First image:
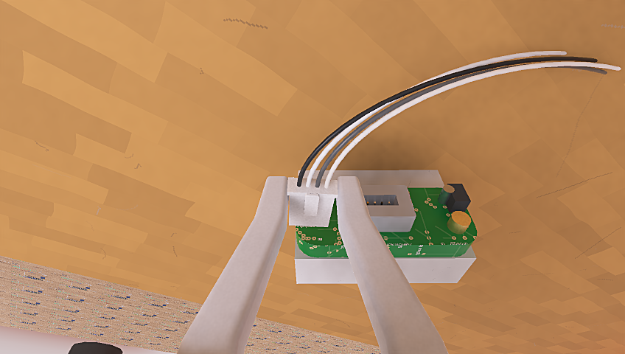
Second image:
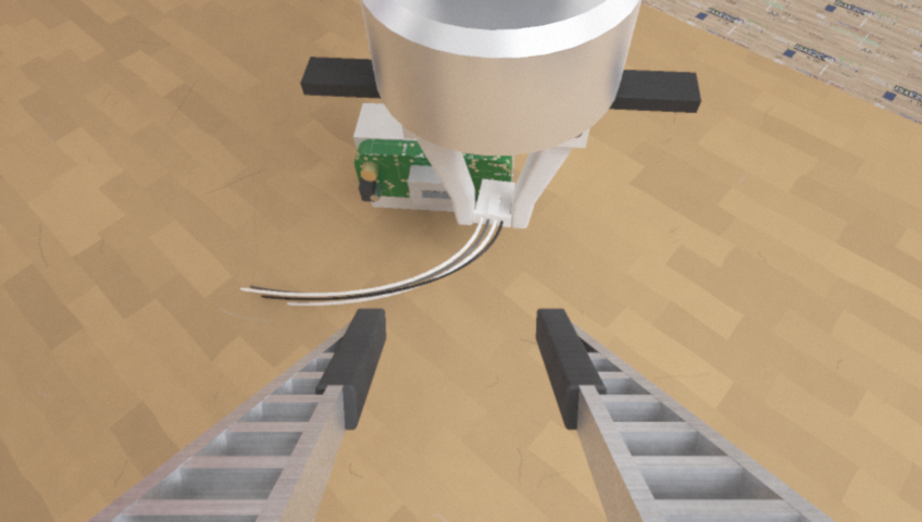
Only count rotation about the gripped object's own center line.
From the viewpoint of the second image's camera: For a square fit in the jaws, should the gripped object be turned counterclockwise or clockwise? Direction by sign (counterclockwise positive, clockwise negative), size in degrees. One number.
1
